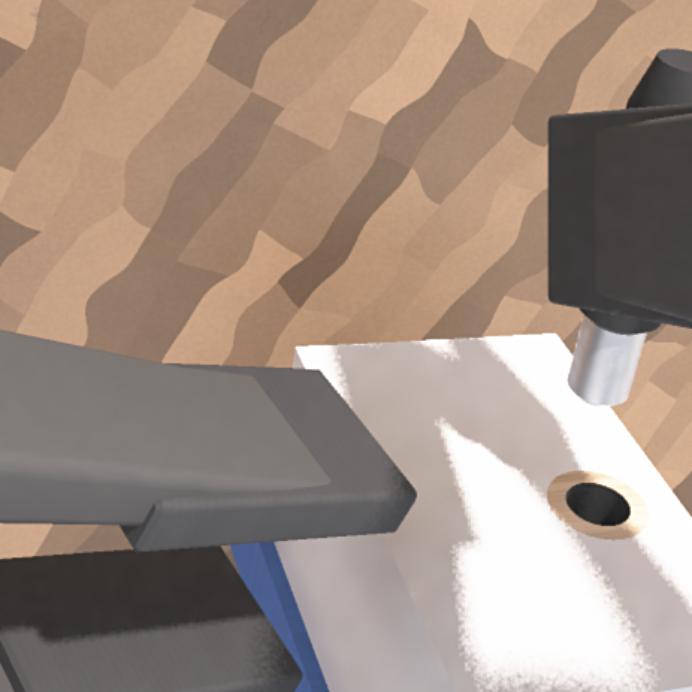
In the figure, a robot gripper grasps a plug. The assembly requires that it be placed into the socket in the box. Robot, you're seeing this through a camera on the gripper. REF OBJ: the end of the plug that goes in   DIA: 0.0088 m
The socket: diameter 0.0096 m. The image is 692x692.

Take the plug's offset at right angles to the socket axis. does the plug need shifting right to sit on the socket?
yes
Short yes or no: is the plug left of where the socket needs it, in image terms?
Yes
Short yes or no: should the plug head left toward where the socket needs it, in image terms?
No
